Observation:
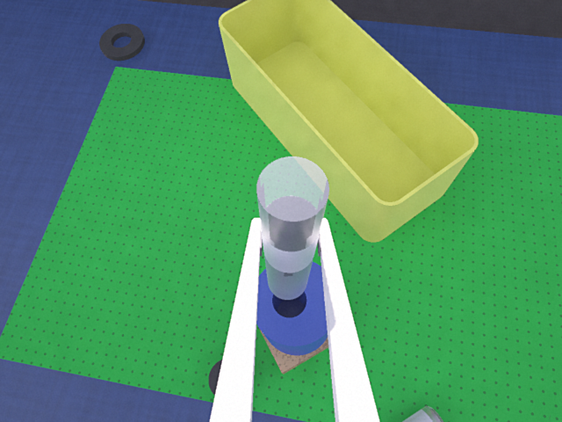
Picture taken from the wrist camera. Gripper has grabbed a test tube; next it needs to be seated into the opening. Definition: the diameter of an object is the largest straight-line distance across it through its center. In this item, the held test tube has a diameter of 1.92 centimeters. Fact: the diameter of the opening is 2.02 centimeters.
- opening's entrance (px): [289, 300]
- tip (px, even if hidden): [287, 280]
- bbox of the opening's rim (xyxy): [272, 283, 306, 317]
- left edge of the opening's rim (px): [272, 300]
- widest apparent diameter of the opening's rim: 35 px
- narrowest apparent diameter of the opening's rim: 34 px
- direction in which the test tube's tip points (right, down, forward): [0.00, 0.40, 0.92]
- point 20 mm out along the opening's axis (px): [288, 292]
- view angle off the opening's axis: 11°
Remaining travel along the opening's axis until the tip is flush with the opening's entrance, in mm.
Unclear when looking along the axis: roughly 28 to 53 mm. A side view would help.
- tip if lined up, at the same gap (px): [286, 282]
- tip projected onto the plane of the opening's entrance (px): [290, 298]
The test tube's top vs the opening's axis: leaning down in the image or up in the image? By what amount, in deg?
0°
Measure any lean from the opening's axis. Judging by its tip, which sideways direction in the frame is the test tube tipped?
Left
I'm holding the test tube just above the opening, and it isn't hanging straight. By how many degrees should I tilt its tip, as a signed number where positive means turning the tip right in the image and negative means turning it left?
3°
